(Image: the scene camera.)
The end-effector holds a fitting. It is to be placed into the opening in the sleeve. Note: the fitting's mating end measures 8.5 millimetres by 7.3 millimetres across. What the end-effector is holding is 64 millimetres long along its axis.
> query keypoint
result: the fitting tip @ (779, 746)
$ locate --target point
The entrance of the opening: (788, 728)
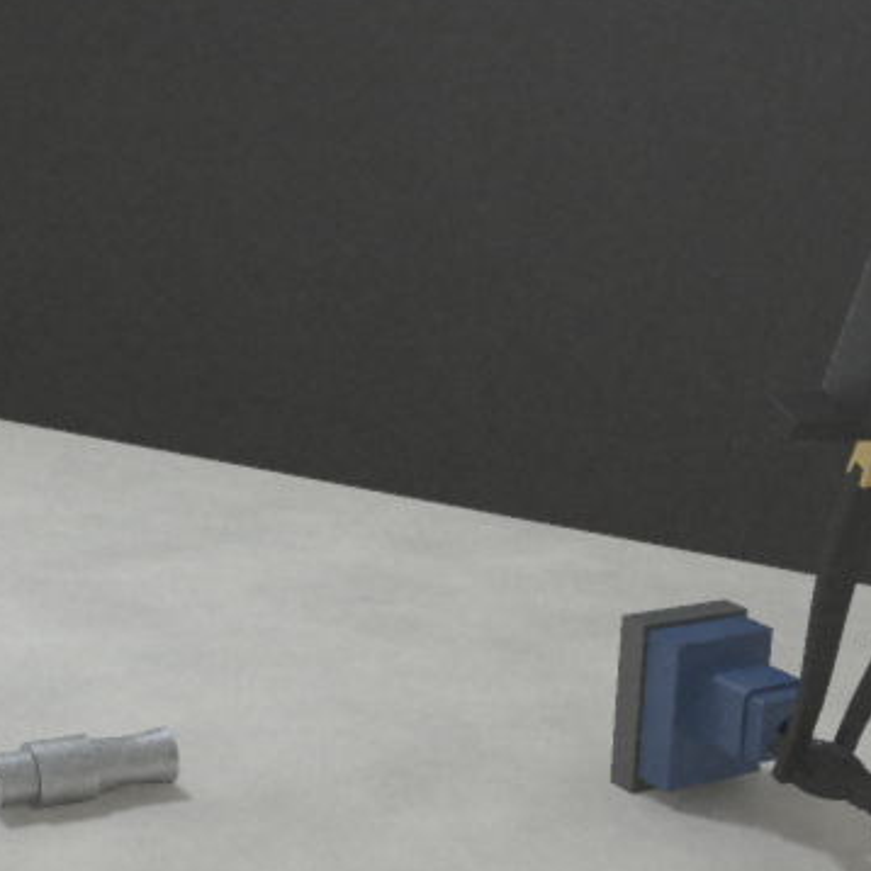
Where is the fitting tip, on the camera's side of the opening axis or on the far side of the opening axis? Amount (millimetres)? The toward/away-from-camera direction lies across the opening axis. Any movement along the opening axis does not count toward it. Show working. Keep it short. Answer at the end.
Tip at (779, 746), opening at (788, 728)
Gap along the axis ≈ 3.9 mm
Pushed straight in, it lands at (770, 742)
Its miss has a component of 9.9 px towards the camera
Scale that way ≈ 2.25 px/mm
Offset = 9.9 / 2.25 = 4.4 mm
Answer: Camera's side, 4.4 mm
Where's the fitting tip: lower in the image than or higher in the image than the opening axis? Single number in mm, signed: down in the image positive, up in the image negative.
+6.4
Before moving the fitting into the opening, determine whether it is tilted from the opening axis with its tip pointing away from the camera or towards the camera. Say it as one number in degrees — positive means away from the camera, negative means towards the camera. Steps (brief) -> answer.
If it were straight, the fitting would be seen about 46° from end-on
It's seen about 39° from end-on
Its back end leans 46 - 39 = 7° towards the camera, so its tip points away from the camera
Answer: +7
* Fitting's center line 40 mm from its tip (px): (855, 785)
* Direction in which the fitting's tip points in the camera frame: [-0.50, -0.26, 0.83]
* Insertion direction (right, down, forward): [-0.59, -0.30, 0.75]
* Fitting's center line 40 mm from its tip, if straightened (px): (867, 790)
